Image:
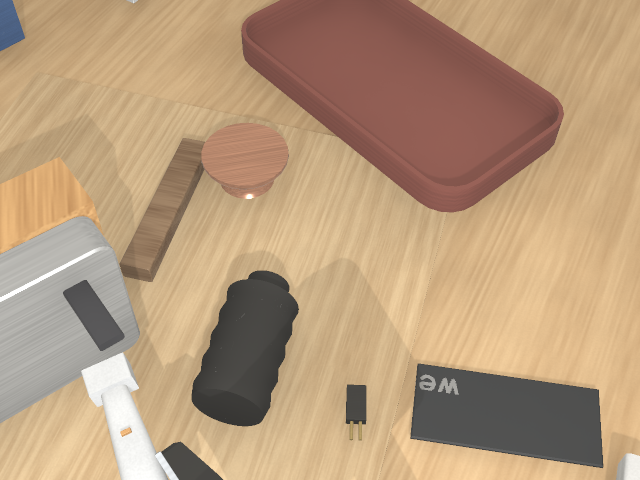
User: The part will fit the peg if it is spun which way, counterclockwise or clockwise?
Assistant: clockwise

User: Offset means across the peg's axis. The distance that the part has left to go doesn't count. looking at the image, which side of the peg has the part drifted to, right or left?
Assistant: left

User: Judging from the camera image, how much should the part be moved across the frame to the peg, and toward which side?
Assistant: 6.1 mm toward the right

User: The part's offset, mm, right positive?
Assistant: -6.1 mm

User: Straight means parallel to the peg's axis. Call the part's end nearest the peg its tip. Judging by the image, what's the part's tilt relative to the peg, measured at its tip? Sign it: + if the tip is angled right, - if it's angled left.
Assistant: 12°

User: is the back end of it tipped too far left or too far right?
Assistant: left

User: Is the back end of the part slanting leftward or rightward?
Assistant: It slants leftward.

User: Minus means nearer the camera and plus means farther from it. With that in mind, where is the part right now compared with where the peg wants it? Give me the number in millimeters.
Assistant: +8.5 mm
